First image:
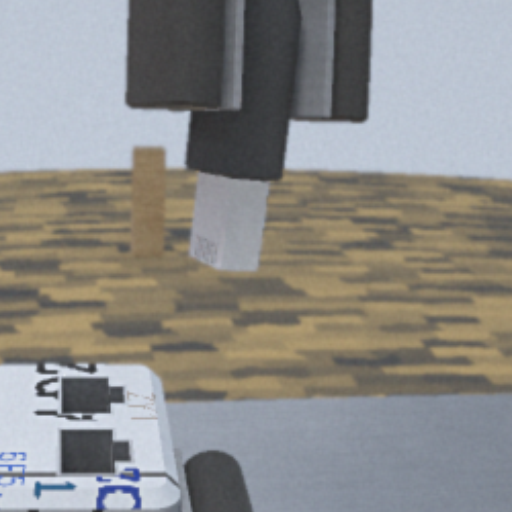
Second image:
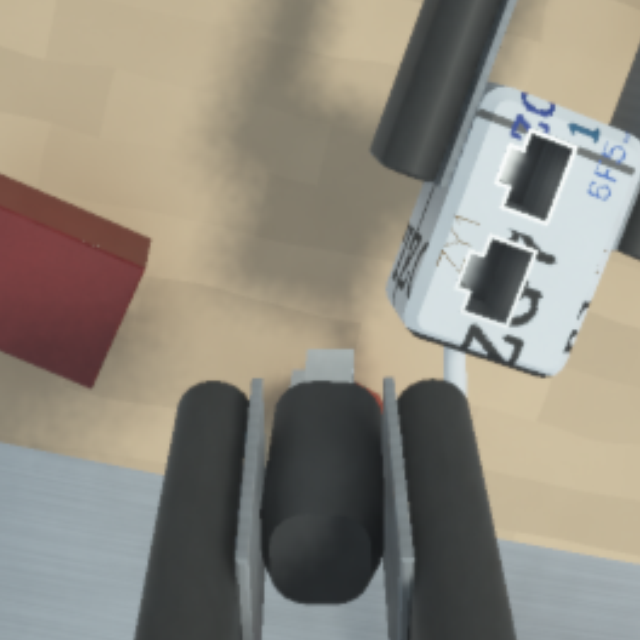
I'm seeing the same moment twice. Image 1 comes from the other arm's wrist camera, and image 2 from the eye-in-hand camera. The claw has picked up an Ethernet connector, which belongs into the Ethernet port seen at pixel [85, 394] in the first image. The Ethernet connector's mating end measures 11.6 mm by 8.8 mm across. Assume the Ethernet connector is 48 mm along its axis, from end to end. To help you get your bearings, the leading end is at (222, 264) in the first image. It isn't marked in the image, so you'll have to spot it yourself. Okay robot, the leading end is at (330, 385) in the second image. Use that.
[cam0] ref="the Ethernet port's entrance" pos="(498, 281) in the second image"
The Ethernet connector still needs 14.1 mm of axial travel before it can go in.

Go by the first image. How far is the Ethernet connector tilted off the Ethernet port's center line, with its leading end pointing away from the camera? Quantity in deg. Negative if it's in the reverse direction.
-9
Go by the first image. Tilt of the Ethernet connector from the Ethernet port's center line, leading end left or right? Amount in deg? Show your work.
Leading end at (222, 264)
30 mm back along its center line: (243, 82)
If it were straight, that would be at (231, 83)
The difference has a component of 13.7 px right
At about 6.37 px/mm, that's 13.7 / 6.37 = 2.2 mm
Its tail end leans asin(2.2 / 30) = 4° that way, so its leading end points left
=> Left, 4°
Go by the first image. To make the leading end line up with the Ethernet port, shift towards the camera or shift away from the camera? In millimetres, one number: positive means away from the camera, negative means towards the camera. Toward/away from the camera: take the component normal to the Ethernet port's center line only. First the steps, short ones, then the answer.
The first image: leading end at (222, 264), Ethernet port at (85, 394)
The second image: leading end at (330, 385), Ethernet port at (498, 281)
Let g be the gap along the axis, d the offset away from the first image's camera, and s the offset to the right in the first image
s ≈ 20.6 mm
In the first image it looks 21.7 mm out along the axis: 0.9 g + 0.44 d - 0.03 s = 21.7
In the second image it looks 27.6 mm across the axis (down is positive): 0.95 d + 0.31 s = 27.6
Solving: g = 13.9 mm, d = 22.3 mm
=> -22.3
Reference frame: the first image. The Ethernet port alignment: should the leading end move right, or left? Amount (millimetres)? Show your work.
Leading end at (222, 264), Ethernet port at (85, 394)
Gap along the axis ≈ 14.1 mm
Pushed straight in, it lands at (217, 342)
Its miss has a component of 128.9 px right
Scale that way ≈ 6.25 px/mm
Offset = 128.9 / 6.25 = 20.6 mm
=> Left, 20.6 mm
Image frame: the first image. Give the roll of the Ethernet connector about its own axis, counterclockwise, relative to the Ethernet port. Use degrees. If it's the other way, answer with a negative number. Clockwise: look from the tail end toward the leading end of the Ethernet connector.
+20
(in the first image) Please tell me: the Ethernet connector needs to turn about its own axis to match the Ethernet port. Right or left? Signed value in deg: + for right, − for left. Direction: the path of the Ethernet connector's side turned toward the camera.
-20
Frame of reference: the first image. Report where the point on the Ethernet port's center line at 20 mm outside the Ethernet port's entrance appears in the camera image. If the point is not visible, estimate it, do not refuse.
(86, 268)
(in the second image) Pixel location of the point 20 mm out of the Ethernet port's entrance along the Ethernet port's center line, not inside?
(532, 313)
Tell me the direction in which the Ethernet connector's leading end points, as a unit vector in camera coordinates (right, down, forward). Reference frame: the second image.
[0.03, -0.44, 0.90]
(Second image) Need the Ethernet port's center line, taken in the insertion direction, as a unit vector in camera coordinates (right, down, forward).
[-0.10, -0.34, 0.94]
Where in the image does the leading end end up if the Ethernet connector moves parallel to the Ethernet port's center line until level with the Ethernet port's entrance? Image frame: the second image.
(320, 357)
